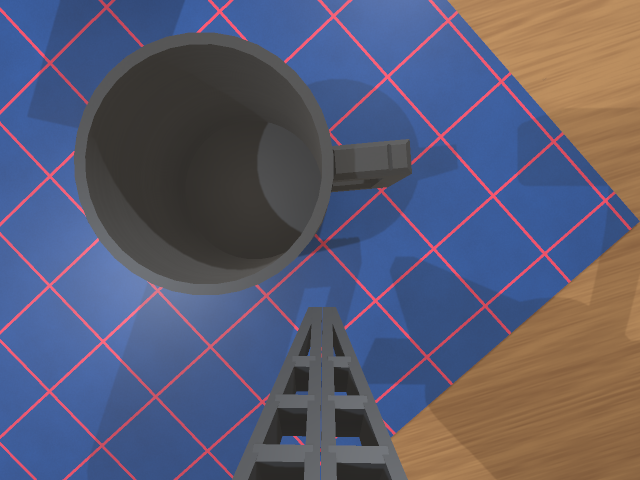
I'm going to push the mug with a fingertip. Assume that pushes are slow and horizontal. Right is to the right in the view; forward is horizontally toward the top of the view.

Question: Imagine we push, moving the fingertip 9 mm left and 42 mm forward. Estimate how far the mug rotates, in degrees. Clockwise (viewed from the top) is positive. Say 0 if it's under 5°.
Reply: -17

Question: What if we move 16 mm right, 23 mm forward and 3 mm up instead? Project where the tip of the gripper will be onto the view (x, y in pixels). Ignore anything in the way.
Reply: (371, 247)
